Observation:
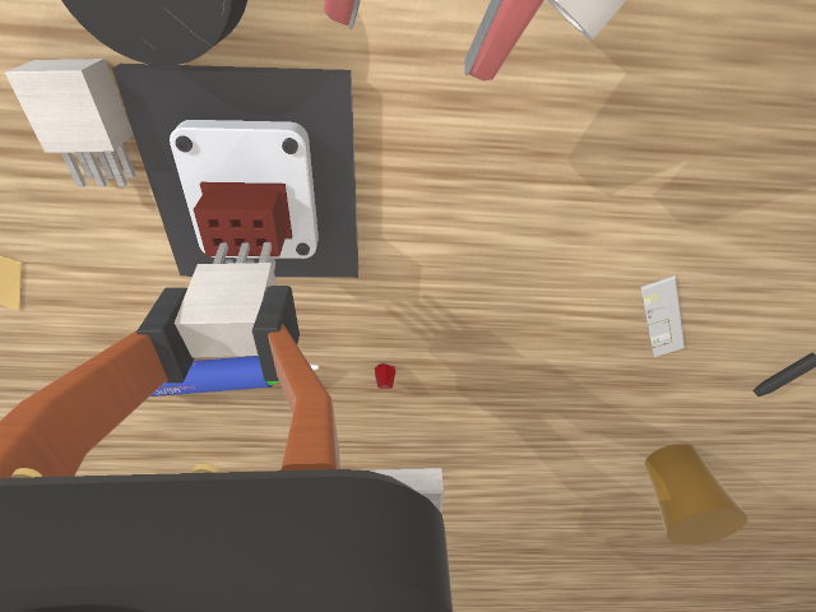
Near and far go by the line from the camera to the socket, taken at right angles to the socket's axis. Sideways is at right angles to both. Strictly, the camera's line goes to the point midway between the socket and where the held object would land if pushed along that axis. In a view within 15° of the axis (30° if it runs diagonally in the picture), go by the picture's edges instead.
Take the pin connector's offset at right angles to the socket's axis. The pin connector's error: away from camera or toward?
Away from the camera.
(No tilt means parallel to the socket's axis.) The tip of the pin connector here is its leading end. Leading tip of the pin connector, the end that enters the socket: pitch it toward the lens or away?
Away
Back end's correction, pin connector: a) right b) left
b
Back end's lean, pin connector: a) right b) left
a
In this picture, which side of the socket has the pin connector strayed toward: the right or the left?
It has strayed toward the right.
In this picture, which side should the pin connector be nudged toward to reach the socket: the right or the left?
It should be nudged toward the left.
